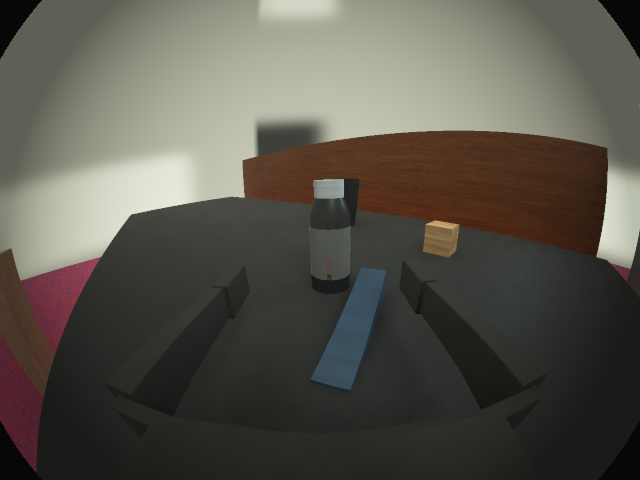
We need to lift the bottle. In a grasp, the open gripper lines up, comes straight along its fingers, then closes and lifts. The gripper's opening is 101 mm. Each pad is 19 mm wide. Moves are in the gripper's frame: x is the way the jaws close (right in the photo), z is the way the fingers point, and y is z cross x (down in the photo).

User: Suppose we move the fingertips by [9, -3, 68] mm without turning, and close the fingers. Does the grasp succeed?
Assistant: No

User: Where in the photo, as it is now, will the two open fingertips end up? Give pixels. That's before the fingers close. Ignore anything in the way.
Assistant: [278, 243] and [386, 240]

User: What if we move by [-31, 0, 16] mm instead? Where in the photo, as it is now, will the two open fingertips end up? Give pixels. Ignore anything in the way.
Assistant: [216, 268] and [352, 266]

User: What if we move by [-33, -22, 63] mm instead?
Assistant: [231, 225] and [342, 222]

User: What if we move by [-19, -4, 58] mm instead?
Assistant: [245, 246] and [358, 243]

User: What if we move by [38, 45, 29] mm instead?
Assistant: [309, 311] and [424, 304]

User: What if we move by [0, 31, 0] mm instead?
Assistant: [254, 316] and [395, 313]

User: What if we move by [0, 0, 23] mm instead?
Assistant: [256, 265] and [391, 261]

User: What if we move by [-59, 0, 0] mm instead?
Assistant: [176, 276] and [310, 278]

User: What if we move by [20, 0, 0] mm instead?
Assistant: [276, 278] and [427, 272]
